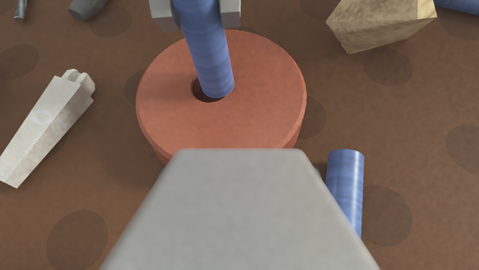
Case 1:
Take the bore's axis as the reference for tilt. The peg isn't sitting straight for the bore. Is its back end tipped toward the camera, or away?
Away
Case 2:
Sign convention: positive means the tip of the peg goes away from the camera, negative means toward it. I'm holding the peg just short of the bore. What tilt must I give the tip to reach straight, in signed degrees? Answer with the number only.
2
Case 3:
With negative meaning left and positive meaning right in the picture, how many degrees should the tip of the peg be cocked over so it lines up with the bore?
-3°
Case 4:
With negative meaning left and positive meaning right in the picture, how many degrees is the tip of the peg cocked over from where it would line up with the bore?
3°
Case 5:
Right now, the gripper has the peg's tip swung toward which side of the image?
Right
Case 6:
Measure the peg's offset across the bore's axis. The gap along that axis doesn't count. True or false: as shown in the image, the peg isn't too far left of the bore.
True
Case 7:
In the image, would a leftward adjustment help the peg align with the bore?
Yes
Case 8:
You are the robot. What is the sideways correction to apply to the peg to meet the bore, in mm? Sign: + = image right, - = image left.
-3.5 mm
